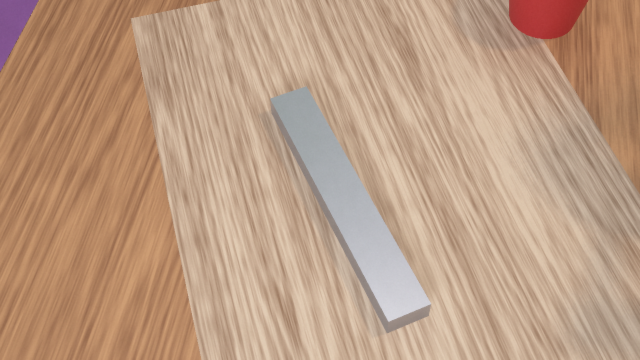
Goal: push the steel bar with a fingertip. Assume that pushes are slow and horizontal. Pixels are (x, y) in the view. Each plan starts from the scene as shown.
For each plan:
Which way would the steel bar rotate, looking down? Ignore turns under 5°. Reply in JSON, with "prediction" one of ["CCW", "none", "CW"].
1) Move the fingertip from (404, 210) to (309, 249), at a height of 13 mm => {"prediction": "CW"}
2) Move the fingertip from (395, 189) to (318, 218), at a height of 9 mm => {"prediction": "CW"}
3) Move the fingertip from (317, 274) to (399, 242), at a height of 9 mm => {"prediction": "CCW"}
